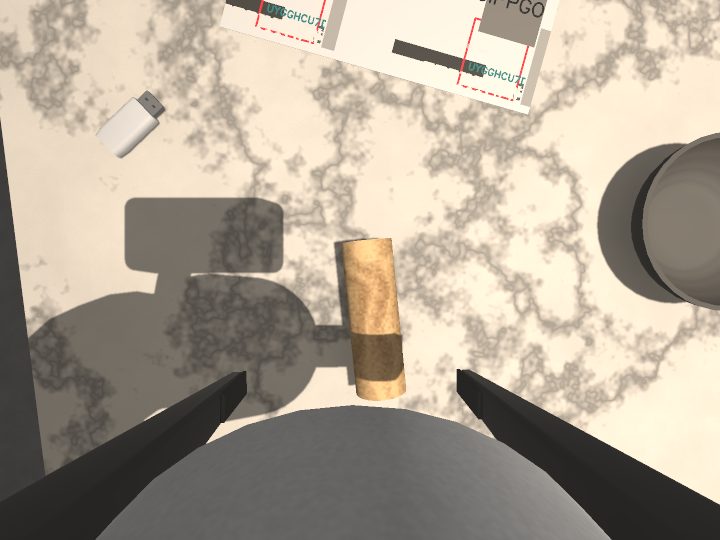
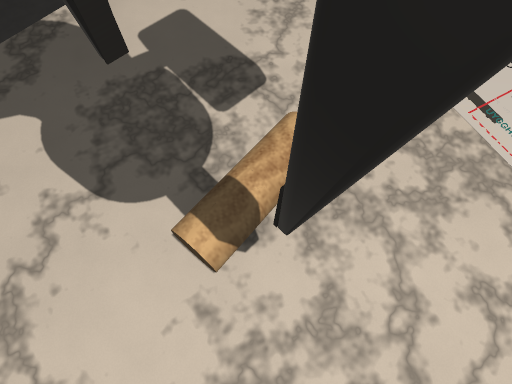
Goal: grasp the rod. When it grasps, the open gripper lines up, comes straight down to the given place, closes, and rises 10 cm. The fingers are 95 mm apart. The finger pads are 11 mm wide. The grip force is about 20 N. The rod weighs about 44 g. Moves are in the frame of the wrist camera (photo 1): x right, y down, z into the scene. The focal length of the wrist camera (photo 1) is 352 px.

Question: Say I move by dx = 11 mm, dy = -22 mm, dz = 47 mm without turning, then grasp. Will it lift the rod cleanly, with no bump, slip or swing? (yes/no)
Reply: no

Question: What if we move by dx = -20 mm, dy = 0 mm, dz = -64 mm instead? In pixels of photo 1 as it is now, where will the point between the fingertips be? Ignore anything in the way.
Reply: (274, 454)

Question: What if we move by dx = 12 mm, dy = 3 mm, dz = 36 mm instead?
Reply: (375, 366)

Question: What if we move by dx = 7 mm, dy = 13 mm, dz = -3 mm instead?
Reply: (368, 412)

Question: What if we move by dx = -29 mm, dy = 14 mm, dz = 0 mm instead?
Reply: (288, 412)

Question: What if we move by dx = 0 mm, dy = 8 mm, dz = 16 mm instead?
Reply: (353, 386)

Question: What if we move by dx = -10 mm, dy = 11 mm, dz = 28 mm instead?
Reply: (333, 384)
